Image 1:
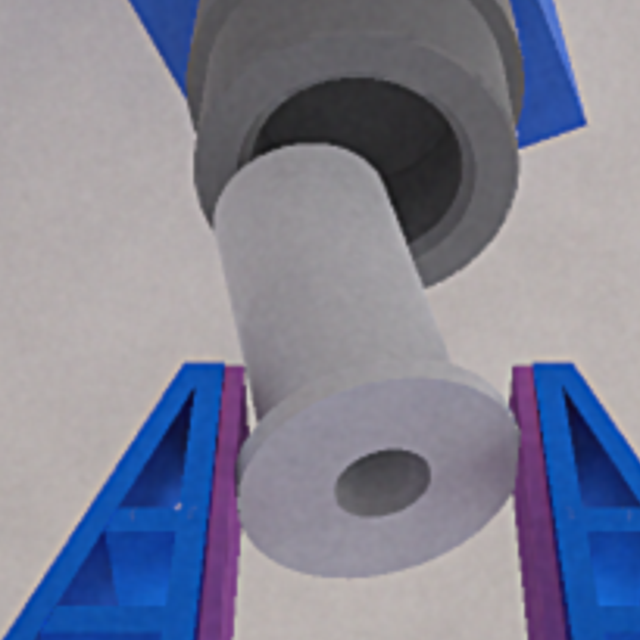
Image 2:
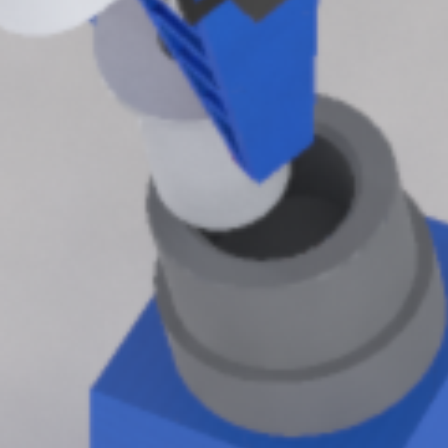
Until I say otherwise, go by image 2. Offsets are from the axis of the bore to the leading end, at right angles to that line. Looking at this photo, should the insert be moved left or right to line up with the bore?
It should be moved right.
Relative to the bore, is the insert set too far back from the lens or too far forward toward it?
Too far back from the lens, 3.4 mm.
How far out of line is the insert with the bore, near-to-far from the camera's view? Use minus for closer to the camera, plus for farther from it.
+3.4 mm
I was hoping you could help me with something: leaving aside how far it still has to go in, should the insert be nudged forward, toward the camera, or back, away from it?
forward
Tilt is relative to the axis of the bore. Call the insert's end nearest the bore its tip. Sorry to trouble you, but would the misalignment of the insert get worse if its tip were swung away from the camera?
Yes
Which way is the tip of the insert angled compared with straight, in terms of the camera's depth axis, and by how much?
Away from the camera, 12.3°
